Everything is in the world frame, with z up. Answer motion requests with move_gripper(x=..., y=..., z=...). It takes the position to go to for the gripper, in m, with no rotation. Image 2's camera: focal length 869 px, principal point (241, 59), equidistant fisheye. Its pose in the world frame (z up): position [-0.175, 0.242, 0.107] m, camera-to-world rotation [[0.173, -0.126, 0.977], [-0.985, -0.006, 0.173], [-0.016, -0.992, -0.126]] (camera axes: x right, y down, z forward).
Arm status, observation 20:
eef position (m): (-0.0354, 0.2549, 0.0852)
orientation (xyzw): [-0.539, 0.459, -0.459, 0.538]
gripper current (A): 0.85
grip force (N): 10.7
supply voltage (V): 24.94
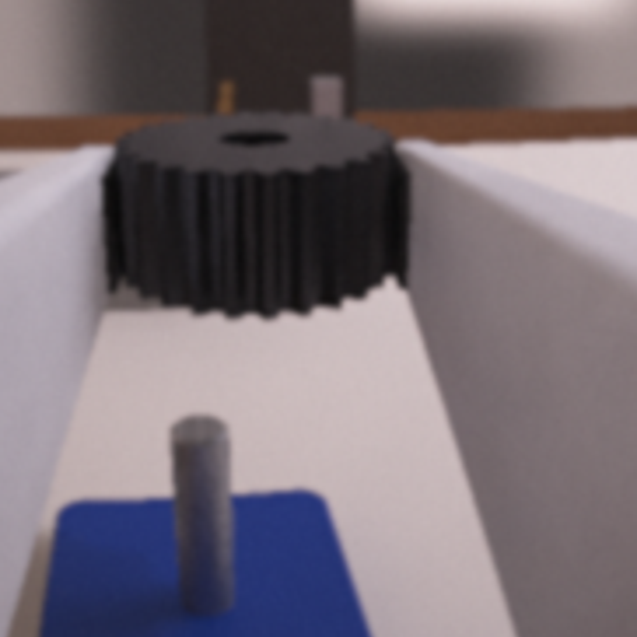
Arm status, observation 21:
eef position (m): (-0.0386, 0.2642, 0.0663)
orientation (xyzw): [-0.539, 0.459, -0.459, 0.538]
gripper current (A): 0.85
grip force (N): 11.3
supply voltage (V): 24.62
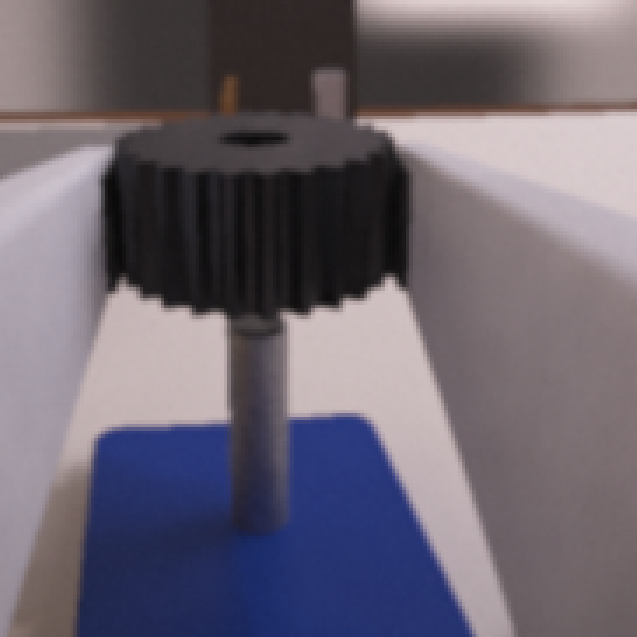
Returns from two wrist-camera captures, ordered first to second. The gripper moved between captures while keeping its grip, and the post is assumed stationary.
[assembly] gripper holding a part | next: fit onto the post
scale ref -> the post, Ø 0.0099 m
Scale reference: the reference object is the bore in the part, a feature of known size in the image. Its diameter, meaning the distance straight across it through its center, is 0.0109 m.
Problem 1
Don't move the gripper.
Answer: move_gripper(x=-0.0386, y=0.2642, z=0.0663)

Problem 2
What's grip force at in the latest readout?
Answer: 11.3 N
